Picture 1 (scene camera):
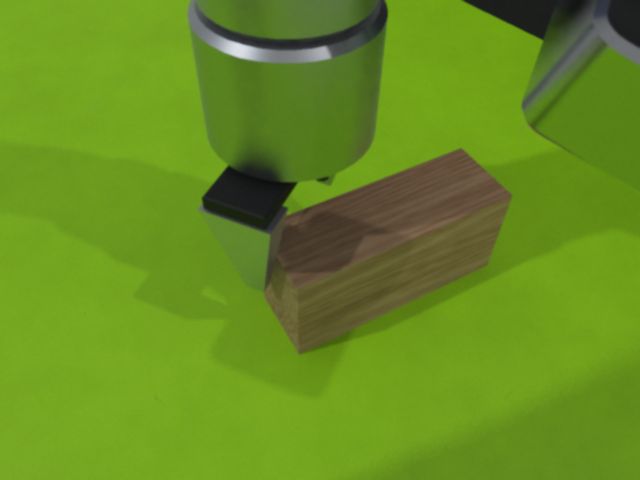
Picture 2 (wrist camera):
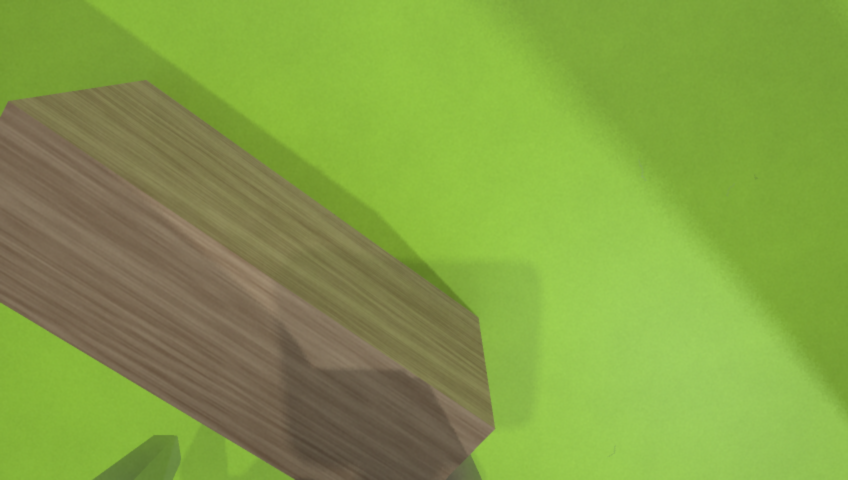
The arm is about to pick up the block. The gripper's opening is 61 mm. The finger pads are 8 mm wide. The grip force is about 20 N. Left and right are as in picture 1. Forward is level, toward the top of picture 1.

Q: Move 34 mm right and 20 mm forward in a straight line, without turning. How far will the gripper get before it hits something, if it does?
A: About 1 mm
